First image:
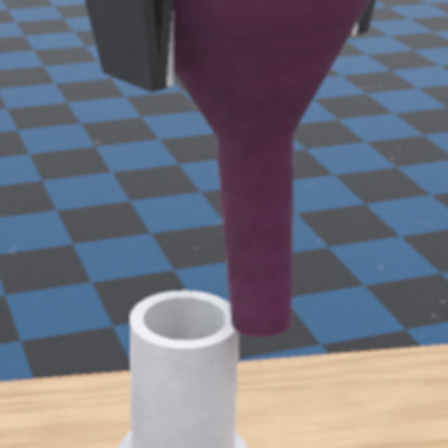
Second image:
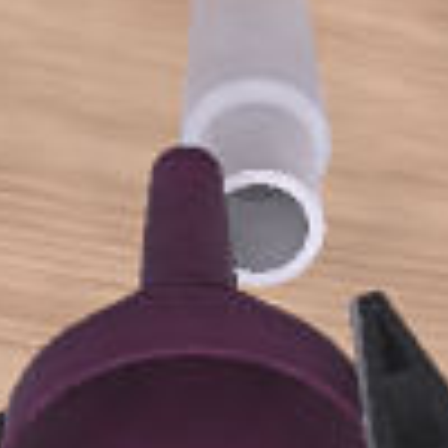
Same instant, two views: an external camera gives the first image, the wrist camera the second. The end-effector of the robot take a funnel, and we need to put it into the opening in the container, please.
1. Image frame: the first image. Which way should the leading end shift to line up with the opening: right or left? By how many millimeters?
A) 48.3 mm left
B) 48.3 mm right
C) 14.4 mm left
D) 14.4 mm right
C
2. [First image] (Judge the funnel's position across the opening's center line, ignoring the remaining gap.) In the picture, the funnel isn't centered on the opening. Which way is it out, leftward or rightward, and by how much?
Rightward, 14.4 mm
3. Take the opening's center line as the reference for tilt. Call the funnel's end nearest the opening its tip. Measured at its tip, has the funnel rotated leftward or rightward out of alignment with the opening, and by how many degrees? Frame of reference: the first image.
Rightward, 4°
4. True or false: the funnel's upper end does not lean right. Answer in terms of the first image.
true
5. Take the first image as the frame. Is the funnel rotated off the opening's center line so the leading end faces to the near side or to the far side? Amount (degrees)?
Near side, 3°
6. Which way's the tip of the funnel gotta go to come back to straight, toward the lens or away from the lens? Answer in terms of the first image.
Away
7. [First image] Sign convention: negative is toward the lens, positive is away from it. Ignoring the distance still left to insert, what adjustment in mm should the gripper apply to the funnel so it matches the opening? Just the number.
5.2
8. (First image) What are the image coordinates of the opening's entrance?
(184, 318)
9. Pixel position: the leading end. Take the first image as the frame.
(261, 322)
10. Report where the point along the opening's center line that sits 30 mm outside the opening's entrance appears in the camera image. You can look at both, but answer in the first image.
(186, 173)
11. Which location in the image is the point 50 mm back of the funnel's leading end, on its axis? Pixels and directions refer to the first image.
(252, 60)
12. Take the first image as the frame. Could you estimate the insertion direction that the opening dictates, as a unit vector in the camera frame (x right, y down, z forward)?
[-0.01, 0.95, 0.31]
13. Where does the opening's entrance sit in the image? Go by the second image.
(258, 229)
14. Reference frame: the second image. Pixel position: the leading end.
(186, 176)
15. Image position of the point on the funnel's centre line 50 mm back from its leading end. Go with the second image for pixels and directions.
(189, 377)
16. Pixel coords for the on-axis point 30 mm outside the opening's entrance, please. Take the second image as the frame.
(262, 328)
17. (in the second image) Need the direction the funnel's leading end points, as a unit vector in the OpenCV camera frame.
[-0.03, -0.46, 0.89]
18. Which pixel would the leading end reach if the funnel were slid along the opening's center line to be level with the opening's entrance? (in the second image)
(186, 169)
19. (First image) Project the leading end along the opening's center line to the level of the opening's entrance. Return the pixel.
(260, 335)
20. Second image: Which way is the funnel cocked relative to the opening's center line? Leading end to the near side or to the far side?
Near side
